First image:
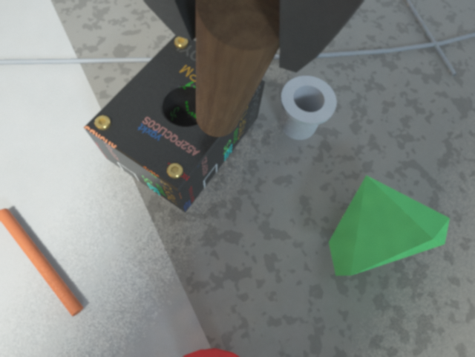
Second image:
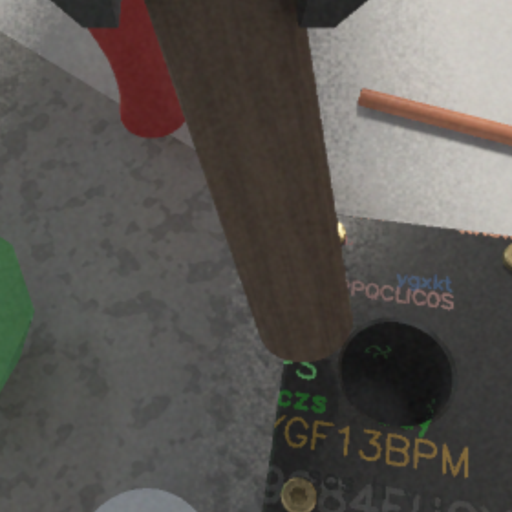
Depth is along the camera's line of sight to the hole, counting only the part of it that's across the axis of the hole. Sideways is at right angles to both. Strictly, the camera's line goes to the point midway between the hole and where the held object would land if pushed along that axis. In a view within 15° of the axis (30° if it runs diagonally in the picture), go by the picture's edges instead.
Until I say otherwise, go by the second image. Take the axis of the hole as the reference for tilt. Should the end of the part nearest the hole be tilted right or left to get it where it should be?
left
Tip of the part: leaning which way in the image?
Right
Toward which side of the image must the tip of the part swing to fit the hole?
Left
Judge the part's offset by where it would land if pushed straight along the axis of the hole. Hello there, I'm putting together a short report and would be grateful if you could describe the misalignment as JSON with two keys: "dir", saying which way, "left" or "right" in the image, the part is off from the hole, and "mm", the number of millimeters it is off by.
{"dir": "left", "mm": 17}
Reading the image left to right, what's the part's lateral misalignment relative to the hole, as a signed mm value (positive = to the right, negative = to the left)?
-17 mm
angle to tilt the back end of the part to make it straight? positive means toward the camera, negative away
+9°
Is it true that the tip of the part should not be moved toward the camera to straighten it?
Yes
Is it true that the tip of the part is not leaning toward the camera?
No
